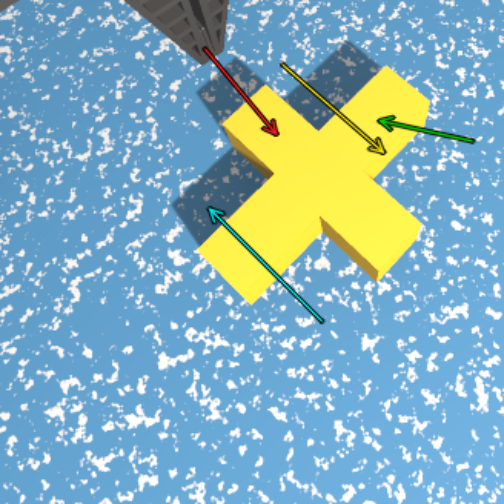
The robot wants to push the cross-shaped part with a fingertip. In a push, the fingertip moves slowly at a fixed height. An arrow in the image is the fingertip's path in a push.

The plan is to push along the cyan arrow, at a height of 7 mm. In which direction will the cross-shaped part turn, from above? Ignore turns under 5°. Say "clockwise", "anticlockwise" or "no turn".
clockwise
